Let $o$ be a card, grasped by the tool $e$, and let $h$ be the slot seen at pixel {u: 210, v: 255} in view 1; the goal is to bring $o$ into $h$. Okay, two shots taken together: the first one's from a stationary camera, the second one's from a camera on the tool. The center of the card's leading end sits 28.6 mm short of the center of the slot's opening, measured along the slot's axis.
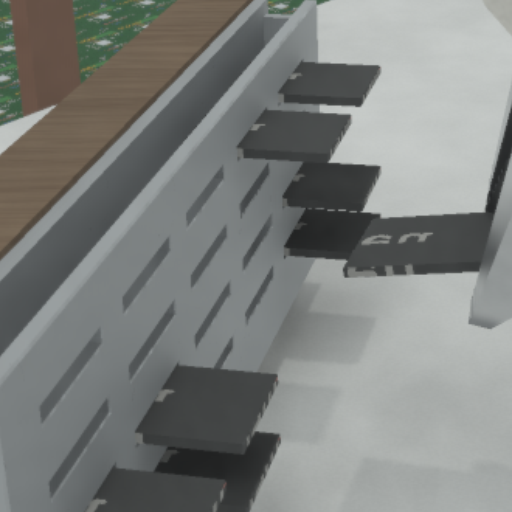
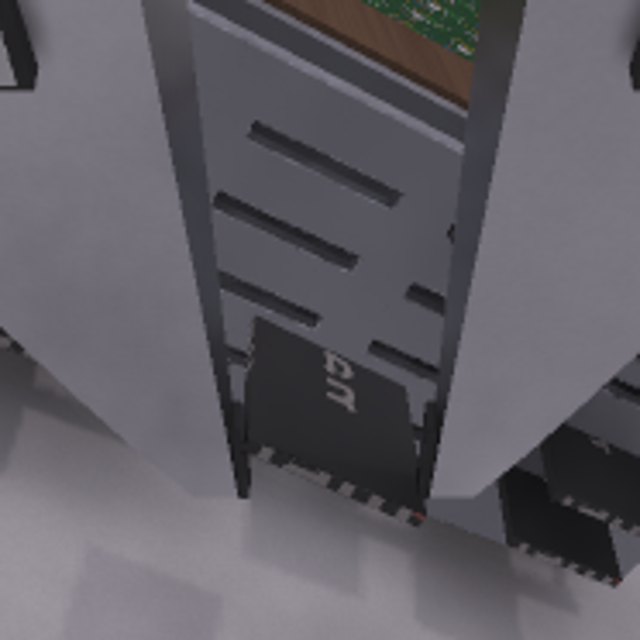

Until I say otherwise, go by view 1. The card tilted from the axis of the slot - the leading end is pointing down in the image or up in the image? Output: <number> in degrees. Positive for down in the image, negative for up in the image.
7

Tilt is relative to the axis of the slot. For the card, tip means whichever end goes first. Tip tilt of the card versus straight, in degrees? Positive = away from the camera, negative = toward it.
+7°

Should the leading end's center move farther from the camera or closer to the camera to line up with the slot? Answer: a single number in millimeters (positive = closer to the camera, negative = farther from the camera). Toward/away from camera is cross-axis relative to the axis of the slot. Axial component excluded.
6.0

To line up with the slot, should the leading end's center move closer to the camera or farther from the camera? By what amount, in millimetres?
closer, 6.0 mm

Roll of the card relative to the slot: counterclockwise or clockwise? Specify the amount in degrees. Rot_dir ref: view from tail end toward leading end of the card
0°

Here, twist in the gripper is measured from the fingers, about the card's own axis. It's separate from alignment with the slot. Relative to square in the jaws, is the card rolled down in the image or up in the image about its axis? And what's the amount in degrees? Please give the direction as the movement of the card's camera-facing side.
up, 29°

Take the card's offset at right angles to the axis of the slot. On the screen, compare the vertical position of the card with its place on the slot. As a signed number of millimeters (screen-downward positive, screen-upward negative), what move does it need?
+4.0 mm

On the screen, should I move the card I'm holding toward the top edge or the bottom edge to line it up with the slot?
bottom
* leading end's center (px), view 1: [358, 247]
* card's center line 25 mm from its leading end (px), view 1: [482, 240]
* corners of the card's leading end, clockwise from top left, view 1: [372, 218], [374, 227], [343, 277], [342, 268]
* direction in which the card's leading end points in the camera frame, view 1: [-0.95, 0.05, 0.32]
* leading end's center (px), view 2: [328, 356]
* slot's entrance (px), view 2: [286, 233]
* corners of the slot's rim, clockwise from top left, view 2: [218, 191], [360, 258], [351, 272], [210, 207]
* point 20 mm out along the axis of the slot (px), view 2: [282, 306]
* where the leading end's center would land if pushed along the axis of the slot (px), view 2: [329, 247]
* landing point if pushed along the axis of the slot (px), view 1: [220, 236]

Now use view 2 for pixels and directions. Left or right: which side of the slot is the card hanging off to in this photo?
right

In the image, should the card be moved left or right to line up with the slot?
Left
